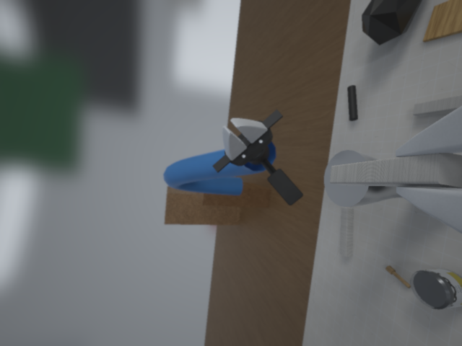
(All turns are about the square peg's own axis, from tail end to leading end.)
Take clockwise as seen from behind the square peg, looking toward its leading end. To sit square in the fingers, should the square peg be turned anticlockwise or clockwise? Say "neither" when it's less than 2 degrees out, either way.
anticlockwise
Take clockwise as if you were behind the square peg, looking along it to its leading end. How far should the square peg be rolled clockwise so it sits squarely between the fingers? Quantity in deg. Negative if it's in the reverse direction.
-9.0
